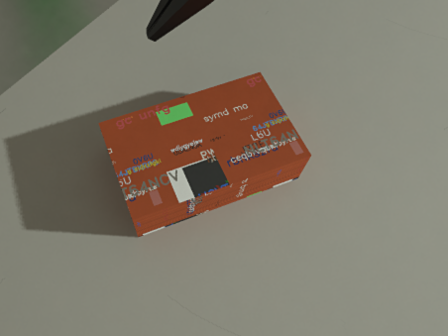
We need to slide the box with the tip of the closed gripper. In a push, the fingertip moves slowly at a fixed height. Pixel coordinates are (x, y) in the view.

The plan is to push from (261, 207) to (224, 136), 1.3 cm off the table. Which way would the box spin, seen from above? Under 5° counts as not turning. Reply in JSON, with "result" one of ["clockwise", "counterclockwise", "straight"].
{"result": "counterclockwise"}
